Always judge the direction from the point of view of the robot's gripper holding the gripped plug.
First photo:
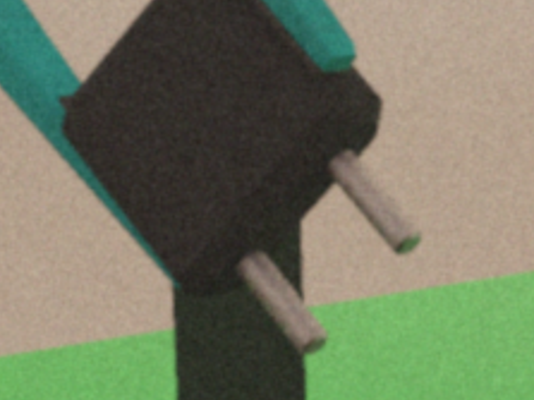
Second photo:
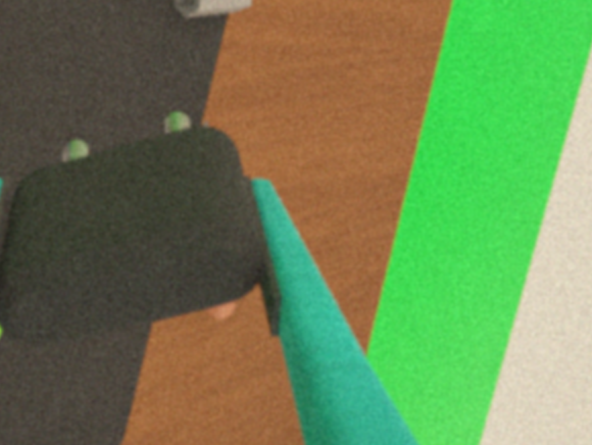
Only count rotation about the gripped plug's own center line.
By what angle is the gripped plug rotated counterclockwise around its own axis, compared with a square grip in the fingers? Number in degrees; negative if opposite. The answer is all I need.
17
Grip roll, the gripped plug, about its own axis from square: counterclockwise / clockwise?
Counterclockwise
